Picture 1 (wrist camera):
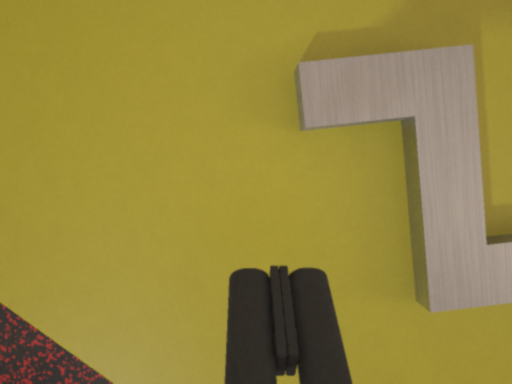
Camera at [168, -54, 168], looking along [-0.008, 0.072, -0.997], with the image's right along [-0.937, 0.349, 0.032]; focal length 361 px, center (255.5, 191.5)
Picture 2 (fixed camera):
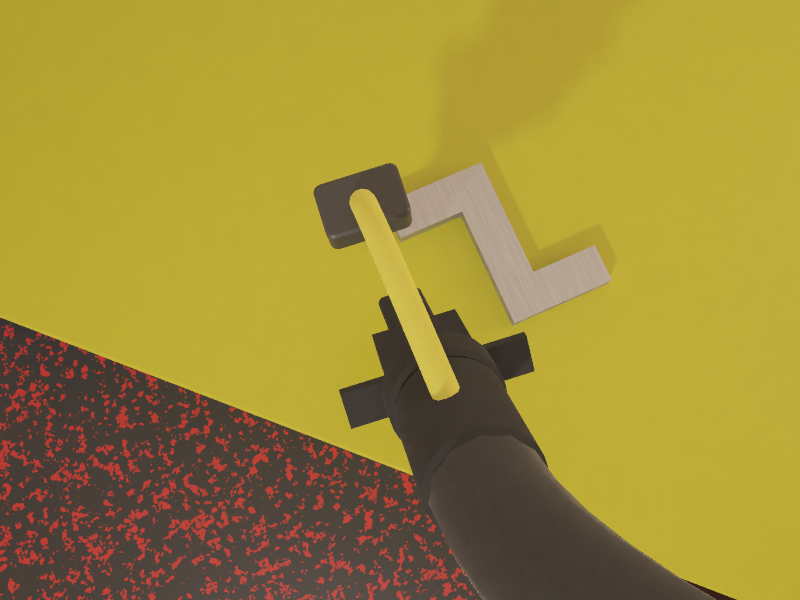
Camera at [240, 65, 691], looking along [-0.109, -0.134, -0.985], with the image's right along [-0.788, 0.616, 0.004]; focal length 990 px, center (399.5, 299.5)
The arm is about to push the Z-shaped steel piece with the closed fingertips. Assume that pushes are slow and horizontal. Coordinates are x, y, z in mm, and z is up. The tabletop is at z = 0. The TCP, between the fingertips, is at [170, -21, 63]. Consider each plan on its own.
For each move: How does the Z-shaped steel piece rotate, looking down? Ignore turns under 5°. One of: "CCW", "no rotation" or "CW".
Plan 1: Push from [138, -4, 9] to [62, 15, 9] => CCW
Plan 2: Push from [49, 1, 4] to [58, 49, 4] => CW
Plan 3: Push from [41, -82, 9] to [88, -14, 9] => CCW
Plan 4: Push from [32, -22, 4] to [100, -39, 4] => CCW
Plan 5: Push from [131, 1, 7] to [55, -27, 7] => CCW
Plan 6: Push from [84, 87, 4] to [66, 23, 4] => CCW
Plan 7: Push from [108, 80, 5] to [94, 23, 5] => no rotation
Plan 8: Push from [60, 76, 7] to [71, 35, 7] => no rotation
